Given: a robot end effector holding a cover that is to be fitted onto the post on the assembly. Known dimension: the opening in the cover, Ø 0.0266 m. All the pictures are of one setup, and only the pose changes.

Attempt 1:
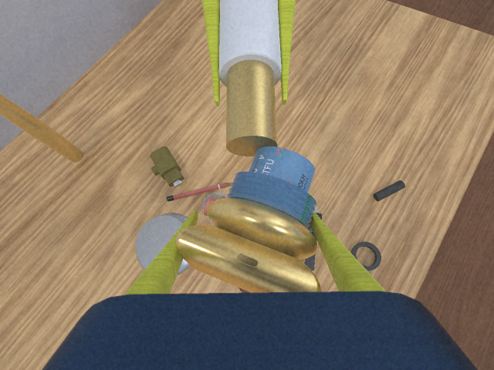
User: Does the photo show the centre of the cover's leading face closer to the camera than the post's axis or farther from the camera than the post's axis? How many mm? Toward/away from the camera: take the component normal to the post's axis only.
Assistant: 7.8 mm farther
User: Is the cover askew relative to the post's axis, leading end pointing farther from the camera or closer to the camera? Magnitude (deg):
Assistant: 3° farther
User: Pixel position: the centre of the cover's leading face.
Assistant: (285, 162)
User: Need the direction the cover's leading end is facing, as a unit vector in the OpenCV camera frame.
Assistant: [0.36, -0.90, 0.26]

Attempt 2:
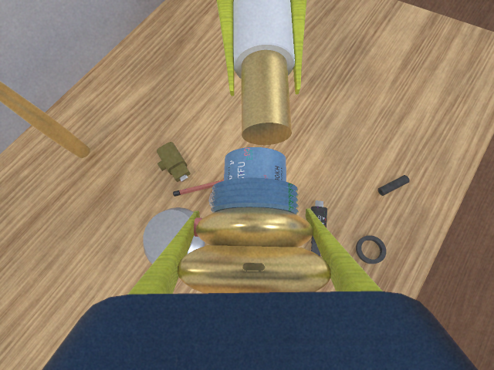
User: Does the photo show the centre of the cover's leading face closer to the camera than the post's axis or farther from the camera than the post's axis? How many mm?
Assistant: 4.2 mm farther
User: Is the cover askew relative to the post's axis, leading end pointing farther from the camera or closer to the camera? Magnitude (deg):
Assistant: 0°
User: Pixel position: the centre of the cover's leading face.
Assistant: (255, 159)
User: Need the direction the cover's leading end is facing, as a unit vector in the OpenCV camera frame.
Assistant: [0.02, -0.96, 0.28]

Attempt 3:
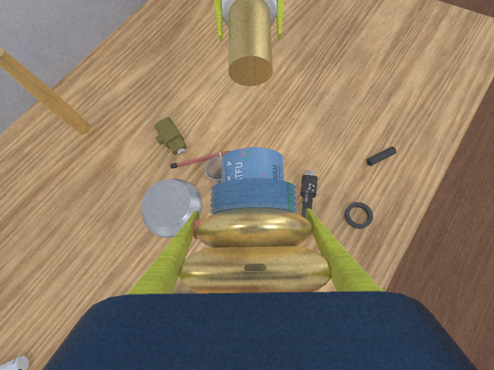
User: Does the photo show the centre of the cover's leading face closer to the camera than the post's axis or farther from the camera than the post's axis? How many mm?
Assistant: 0.0 mm
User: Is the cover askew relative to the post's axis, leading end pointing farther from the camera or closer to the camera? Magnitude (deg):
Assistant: 0°
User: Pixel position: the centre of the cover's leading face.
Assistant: (252, 159)
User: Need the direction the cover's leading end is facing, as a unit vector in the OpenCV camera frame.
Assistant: [-0.01, -0.96, 0.27]

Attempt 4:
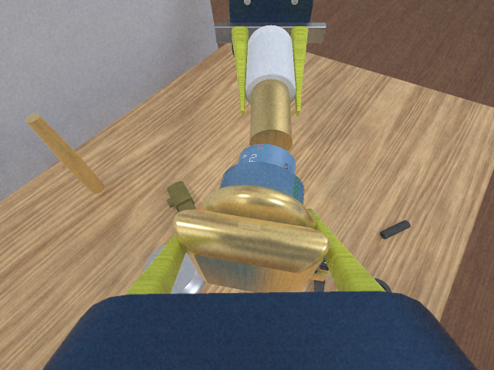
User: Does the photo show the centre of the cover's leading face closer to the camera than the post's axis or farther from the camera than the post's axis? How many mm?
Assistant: 3.9 mm closer
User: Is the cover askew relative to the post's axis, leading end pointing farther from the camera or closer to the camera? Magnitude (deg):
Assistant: 5° farther
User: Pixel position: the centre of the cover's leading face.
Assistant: (267, 163)
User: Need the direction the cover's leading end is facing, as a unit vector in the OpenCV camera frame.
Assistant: [0.18, -0.81, 0.55]

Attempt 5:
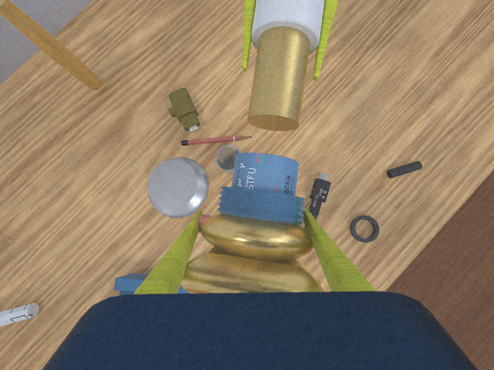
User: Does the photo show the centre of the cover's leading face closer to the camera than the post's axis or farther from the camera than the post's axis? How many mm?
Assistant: 3.0 mm farther
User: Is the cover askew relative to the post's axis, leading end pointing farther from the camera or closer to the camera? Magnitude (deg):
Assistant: 1° farther
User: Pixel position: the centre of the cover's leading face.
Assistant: (267, 160)
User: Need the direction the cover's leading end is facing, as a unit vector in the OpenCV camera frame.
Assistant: [0.14, -0.99, 0.08]

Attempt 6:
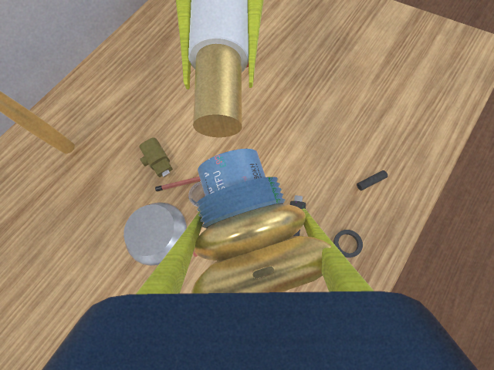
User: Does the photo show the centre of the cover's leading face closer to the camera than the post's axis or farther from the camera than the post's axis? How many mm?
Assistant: 0.1 mm farther
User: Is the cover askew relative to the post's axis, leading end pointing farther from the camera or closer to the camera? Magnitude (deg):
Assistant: 2° closer
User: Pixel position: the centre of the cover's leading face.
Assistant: (227, 161)
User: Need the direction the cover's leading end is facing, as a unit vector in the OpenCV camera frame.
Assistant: [-0.30, -0.93, 0.19]

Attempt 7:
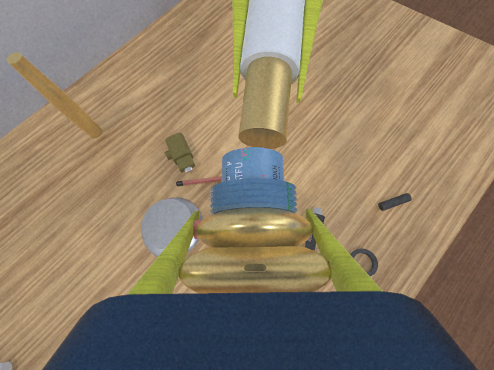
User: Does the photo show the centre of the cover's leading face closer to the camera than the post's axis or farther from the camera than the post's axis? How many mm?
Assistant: 0.3 mm farther
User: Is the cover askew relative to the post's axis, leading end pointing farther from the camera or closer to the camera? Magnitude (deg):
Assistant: 1° farther
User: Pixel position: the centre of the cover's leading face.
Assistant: (252, 159)
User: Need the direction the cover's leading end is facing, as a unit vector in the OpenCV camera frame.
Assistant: [-0.01, -0.96, 0.27]
